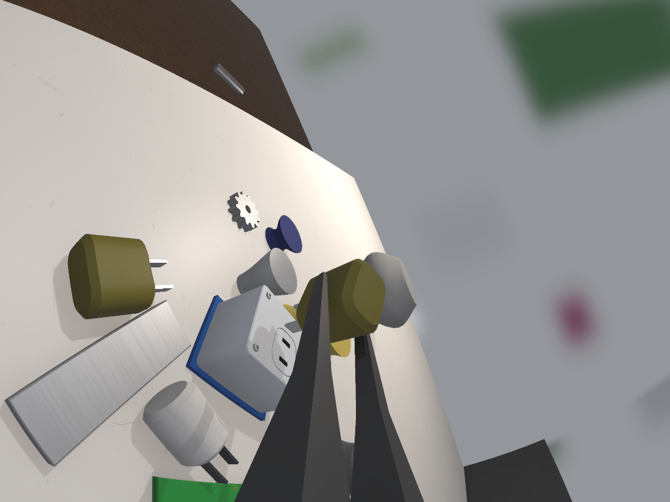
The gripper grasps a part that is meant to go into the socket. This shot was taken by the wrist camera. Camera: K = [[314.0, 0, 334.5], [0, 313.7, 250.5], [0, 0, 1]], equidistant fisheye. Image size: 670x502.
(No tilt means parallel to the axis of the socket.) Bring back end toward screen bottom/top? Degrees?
Toward screen top, 2°
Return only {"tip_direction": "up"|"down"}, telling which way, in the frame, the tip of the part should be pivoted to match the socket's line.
{"tip_direction": "down"}
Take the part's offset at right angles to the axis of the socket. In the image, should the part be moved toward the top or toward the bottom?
Bottom
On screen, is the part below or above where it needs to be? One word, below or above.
above
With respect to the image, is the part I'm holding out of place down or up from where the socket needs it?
up
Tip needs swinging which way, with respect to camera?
Toward the camera.
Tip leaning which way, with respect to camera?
Away from the camera.
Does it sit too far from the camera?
No.
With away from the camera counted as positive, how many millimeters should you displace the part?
4.8 mm
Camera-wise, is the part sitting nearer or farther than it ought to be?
nearer
